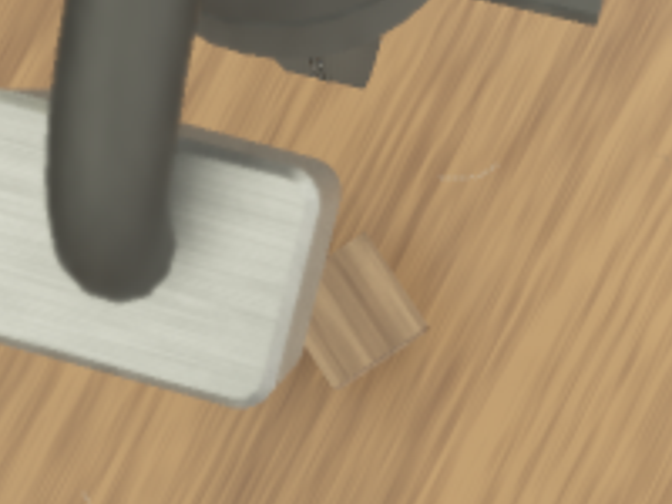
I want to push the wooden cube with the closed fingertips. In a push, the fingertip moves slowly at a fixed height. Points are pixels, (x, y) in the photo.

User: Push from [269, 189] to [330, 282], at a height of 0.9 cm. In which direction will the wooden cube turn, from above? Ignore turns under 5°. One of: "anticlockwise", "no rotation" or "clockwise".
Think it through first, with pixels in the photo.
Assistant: In the photo, it goes mostly down.
The center of mass is at [352, 313].
The push's line passes through the center of mass.
Pushing down, through the center of mass, slides it with almost no turn.
Answer: no rotation
